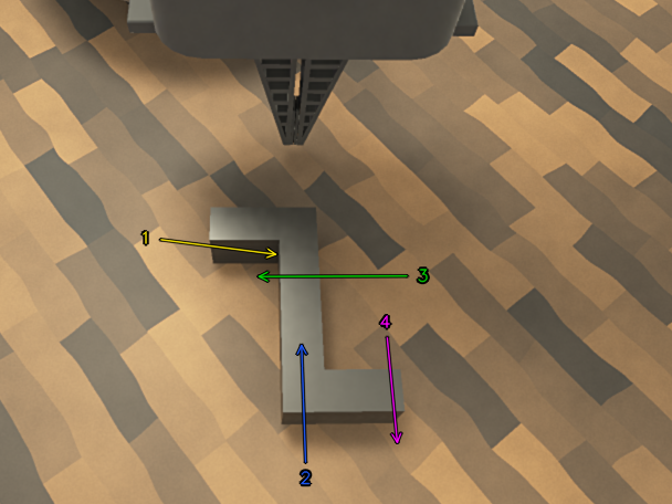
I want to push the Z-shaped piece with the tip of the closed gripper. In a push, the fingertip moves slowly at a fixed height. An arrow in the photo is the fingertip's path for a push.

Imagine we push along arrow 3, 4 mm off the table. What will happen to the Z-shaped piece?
It slides, and turns counterclockwise by about 35° (seen from above).
